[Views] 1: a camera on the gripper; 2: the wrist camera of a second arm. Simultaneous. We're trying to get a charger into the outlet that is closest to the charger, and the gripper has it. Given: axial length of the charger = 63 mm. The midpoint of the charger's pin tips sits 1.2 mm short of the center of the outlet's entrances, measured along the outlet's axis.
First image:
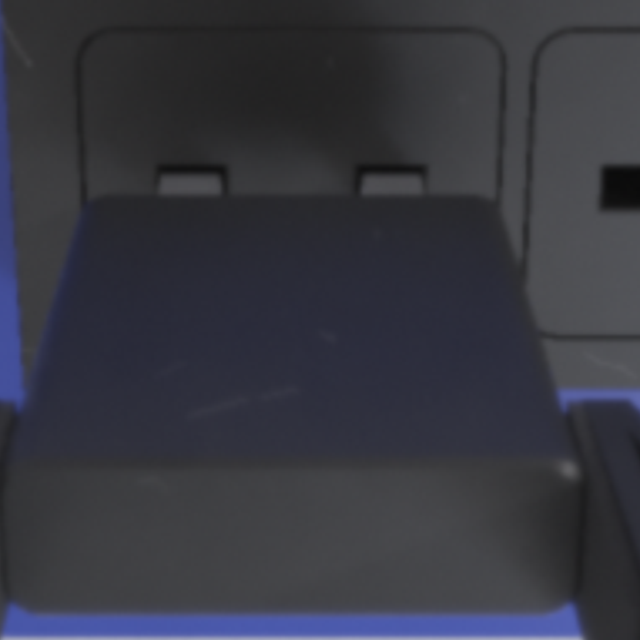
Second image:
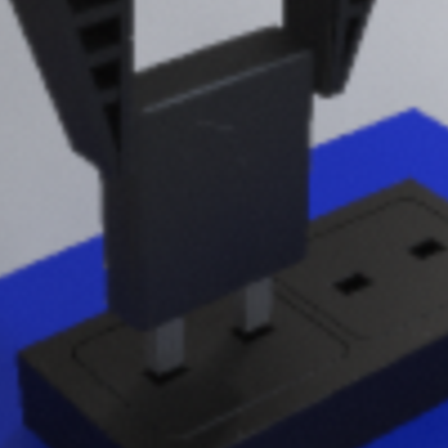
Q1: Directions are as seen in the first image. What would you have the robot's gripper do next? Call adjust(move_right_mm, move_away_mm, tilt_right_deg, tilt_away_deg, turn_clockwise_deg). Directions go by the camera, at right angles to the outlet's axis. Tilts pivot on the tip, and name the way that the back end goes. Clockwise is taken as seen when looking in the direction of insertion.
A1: adjust(0.0, 0.3, 0, 0, 0)
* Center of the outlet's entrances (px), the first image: [291, 188]
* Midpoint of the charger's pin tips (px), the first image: [291, 190]
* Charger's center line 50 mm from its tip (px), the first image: [291, 440]
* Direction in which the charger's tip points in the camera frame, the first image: [0.00, -0.30, 0.95]
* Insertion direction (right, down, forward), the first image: [0.00, -0.30, 0.95]
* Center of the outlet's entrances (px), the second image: [209, 350]
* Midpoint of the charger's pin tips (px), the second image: [209, 344]
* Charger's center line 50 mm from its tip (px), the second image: [208, 129]
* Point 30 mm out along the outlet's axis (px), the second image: [208, 226]
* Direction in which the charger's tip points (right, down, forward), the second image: [-0.06, 0.73, 0.68]
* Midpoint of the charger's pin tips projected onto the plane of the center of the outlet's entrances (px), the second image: [209, 349]
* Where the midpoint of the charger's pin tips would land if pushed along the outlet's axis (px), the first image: [291, 186]
